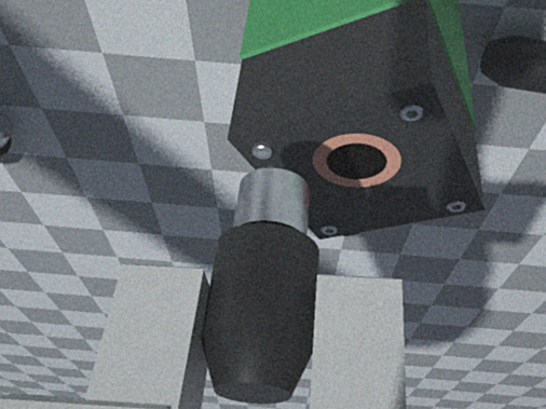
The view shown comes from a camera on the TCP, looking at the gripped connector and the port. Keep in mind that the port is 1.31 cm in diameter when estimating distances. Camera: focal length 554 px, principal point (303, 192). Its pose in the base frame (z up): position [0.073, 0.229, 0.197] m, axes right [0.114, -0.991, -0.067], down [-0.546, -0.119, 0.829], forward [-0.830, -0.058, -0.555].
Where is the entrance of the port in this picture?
(356, 162)
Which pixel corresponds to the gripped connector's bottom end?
(275, 180)
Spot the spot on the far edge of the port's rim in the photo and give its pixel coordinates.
(353, 179)
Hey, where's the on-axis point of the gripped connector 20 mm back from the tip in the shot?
(264, 283)
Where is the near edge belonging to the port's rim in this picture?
(359, 142)
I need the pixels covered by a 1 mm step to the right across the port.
4.7
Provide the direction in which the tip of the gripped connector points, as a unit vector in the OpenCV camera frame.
[0.06, -0.82, 0.57]
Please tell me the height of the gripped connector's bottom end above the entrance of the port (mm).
16
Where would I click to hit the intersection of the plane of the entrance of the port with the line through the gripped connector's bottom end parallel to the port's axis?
(283, 112)
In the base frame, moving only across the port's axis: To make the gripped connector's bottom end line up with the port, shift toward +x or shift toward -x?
-x
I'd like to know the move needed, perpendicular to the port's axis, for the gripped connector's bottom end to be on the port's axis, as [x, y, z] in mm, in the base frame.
[-12.8, -16.9, 0.0]
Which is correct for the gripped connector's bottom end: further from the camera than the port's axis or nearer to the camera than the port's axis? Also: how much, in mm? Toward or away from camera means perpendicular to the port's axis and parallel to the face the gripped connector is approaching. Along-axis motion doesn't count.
14 mm nearer
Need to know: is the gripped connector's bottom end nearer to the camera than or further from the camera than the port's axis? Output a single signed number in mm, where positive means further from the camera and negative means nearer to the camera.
-14
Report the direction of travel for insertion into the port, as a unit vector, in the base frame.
[0.00, 0.00, -1.00]
